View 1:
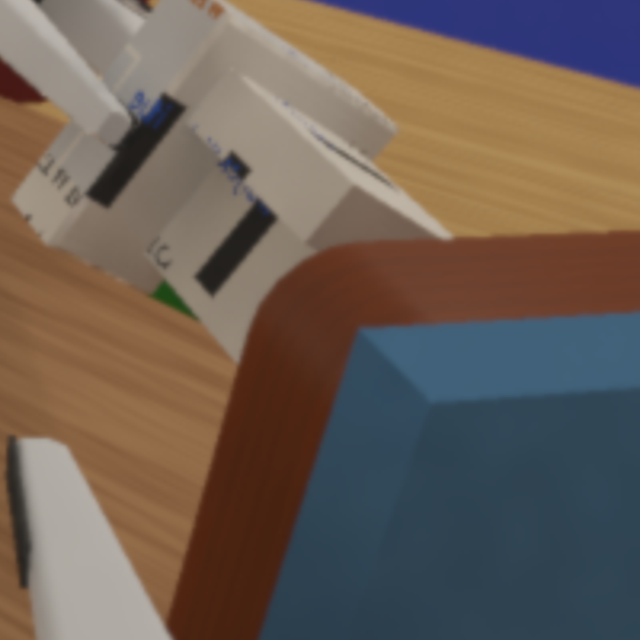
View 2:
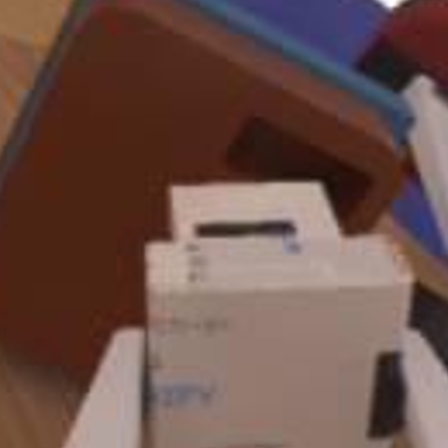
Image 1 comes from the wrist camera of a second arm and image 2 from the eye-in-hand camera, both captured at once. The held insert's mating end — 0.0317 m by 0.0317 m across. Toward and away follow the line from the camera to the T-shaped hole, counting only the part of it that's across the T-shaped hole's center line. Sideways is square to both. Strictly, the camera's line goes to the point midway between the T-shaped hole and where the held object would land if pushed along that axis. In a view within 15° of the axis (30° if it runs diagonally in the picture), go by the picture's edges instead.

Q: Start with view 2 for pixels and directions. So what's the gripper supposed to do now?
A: Tilt the held insert's tail end 4° left, pivoting on its tip. Roll it 28° clockwise, as seen from its tail end. Move the held insert 8.9 mm right and 5.5 mm farther from the camera. Then push it straight in.
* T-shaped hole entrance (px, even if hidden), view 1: [389, 420]
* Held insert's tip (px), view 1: [346, 311]
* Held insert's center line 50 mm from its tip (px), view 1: [187, 145]
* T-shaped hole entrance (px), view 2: [276, 205]
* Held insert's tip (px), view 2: [243, 249]
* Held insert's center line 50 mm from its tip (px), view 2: [275, 385]
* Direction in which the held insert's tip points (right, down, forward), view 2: [-0.07, -0.54, 0.84]
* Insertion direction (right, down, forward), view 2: [0.00, -0.56, 0.83]
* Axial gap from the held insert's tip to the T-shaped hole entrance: 28.4 mm
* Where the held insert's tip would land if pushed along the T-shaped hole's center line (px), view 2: [237, 190]
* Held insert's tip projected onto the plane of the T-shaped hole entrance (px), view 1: [456, 421]
